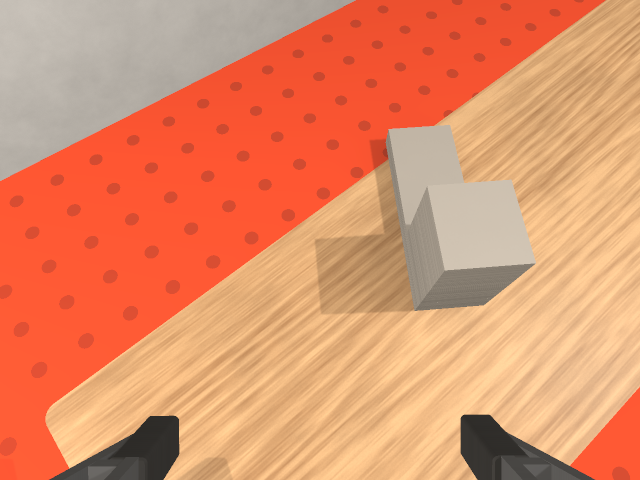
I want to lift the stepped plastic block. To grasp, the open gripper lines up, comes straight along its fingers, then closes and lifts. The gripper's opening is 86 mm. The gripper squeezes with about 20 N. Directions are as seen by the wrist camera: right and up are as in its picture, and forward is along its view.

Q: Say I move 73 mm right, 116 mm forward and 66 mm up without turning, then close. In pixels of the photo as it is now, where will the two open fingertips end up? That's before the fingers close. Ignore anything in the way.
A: (372, 229) and (524, 228)

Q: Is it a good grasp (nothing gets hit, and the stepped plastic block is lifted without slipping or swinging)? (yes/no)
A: yes

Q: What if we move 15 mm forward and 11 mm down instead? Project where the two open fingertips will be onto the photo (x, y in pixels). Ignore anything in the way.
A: (193, 448) and (446, 447)

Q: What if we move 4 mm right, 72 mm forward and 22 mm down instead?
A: (236, 416) and (420, 415)

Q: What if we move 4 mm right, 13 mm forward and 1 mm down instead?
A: (202, 422) and (458, 421)

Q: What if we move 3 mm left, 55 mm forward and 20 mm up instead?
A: (212, 333) and (412, 332)

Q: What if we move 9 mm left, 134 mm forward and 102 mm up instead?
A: (233, 171) and (375, 170)

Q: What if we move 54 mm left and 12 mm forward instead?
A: (30, 420) and (287, 418)
